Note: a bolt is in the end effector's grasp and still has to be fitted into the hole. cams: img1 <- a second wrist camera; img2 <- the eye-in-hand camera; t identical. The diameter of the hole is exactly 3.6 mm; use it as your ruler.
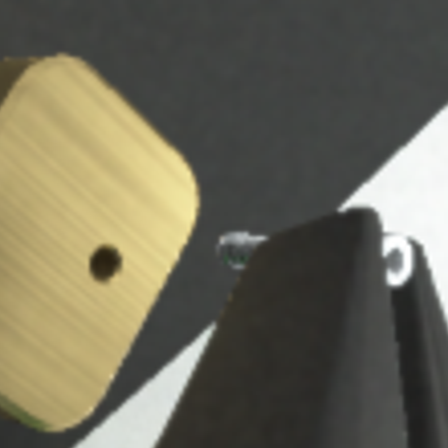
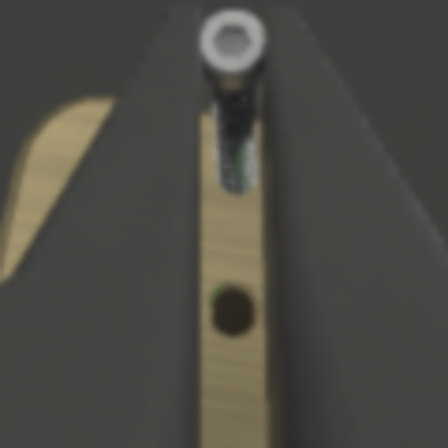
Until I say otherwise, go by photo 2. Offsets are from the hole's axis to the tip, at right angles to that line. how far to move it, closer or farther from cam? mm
closer, 3.1 mm
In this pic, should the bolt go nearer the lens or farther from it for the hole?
Nearer
